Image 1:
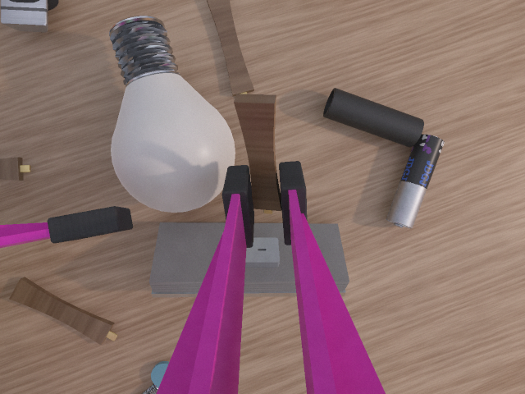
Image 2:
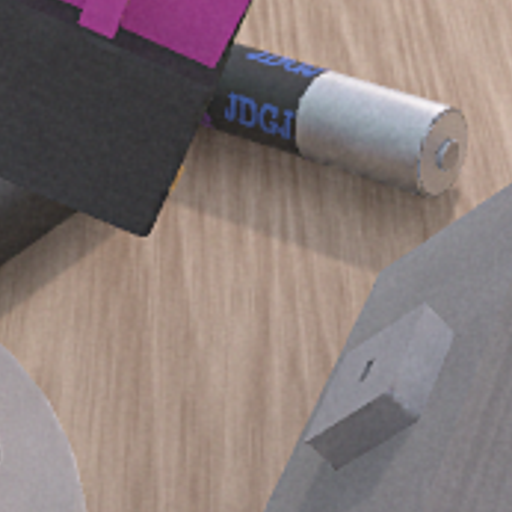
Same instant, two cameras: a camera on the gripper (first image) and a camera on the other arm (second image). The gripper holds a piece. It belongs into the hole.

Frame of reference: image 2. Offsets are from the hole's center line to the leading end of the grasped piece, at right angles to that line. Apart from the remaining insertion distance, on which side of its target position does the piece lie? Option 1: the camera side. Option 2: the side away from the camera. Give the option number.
2

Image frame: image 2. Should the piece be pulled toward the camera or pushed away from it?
pulled

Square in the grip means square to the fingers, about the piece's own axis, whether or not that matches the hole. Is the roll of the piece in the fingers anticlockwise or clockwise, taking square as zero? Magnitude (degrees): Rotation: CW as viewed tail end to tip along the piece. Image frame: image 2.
Can't tell exactly from this view: probably between 16° clockwise and 15° anticlockwise. A closer look or another angle would help.

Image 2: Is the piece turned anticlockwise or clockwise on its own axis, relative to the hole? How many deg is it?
Hard to tell from this view: somewhere between 18° clockwise and 12° anticlockwise. I'd look again from closer, or from another side.

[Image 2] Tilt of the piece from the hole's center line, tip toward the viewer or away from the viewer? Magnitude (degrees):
away, 7°
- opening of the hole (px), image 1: [261, 249]
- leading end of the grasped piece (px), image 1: [268, 212]
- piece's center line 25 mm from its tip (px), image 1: [263, 173]
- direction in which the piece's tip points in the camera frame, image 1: [0.08, 0.61, 0.79]
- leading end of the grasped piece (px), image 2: [177, 180]
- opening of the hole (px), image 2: [366, 371]
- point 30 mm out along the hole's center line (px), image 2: [172, 180]
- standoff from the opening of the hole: 29 mm
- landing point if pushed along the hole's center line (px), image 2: [366, 367]
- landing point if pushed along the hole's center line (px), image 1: [263, 249]

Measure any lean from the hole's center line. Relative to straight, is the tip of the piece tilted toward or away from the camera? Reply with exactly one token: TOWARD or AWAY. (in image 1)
AWAY

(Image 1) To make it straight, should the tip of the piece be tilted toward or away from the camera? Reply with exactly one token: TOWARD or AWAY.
TOWARD
